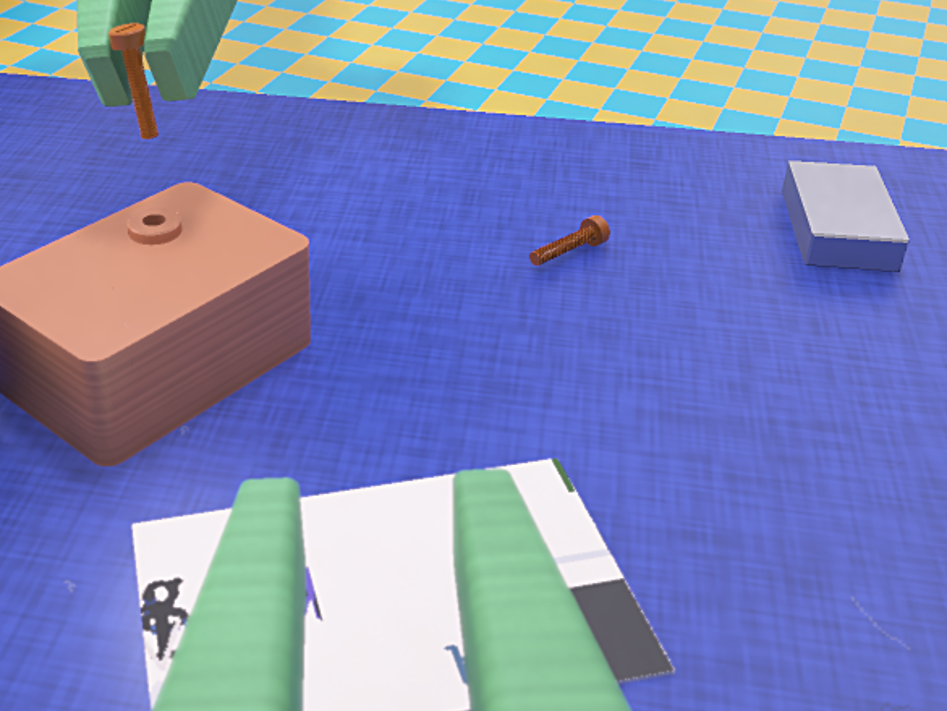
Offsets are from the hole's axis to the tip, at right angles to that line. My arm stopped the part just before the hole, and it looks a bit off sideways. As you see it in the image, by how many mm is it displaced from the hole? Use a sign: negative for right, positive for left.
-1.0 mm
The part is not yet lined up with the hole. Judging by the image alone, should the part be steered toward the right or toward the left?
Toward the left
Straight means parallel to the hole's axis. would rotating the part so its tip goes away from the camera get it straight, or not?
yes
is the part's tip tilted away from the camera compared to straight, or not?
no
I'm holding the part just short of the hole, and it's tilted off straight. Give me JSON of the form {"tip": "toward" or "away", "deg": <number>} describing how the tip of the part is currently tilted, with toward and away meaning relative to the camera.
{"tip": "toward", "deg": 7.1}
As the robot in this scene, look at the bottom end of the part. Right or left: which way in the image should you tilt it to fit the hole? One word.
left
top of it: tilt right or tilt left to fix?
right
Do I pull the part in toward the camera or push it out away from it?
Pull it in toward the camera, 3.7 mm.
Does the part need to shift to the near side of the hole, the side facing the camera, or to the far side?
near
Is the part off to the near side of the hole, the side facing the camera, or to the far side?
far
